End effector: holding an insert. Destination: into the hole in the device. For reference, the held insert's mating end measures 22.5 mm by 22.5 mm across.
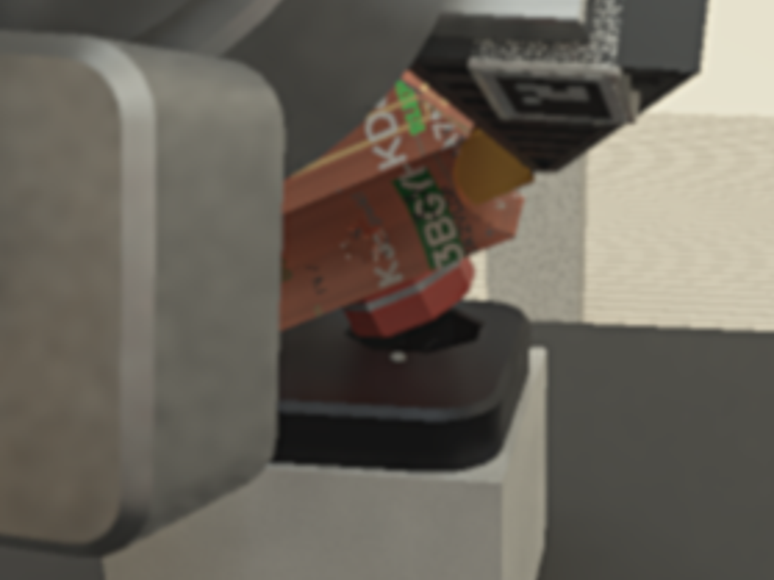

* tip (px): [417, 305]
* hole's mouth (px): [415, 328]
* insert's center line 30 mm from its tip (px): [342, 150]
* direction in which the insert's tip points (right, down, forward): [0.38, 0.84, 0.38]
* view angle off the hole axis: 70 deg
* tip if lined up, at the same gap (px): [414, 304]
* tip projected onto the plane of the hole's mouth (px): [418, 329]
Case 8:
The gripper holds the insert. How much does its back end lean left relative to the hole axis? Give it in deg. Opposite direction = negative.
23
